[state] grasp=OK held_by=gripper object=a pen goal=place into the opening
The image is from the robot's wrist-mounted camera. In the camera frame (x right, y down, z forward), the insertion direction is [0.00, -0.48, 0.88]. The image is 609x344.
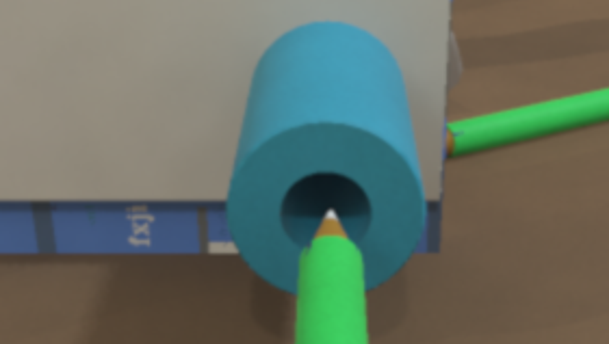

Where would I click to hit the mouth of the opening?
(325, 214)

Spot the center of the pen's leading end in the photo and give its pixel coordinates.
(330, 213)

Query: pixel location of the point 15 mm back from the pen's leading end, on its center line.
(330, 268)

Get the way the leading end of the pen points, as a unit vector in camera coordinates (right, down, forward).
[0.00, -0.47, 0.88]

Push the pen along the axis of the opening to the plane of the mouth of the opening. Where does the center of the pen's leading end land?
(330, 209)

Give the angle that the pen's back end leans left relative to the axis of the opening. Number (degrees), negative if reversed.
0

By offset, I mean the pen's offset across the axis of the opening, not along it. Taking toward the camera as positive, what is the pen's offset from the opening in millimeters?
0.6 mm
